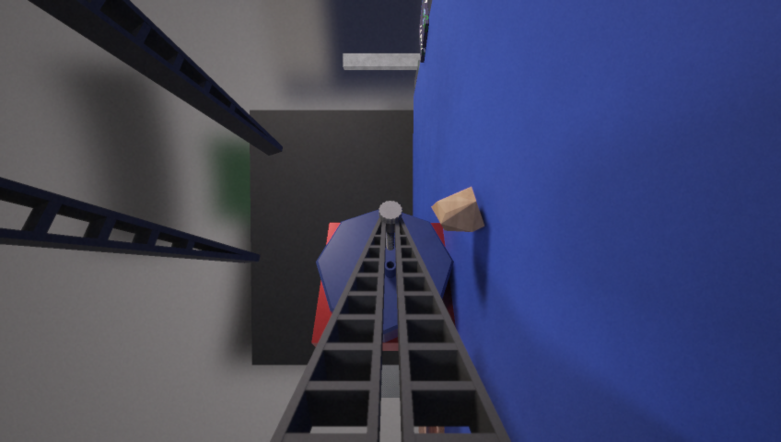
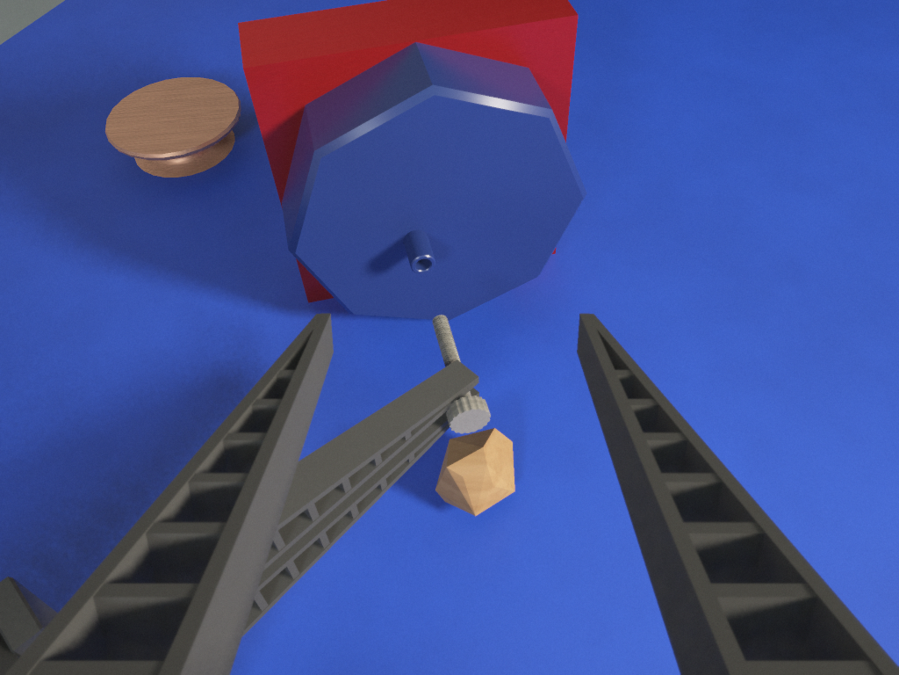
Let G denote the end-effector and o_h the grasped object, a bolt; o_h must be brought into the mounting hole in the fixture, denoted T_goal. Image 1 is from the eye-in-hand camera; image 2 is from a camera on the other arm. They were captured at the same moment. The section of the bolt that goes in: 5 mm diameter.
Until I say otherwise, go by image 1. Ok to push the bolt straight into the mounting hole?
Yes. It's lined up and straight, so guide it straight in.
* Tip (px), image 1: [390, 247]
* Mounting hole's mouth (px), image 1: [390, 264]
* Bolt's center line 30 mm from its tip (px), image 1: [390, 219]
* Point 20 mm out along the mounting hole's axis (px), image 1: [390, 250]
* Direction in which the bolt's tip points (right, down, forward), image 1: [0.00, 0.57, 0.82]
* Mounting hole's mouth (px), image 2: [423, 265]
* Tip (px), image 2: [439, 319]
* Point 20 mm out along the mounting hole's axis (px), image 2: [436, 308]
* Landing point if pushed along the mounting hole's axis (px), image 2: [423, 265]
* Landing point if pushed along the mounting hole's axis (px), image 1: [390, 265]
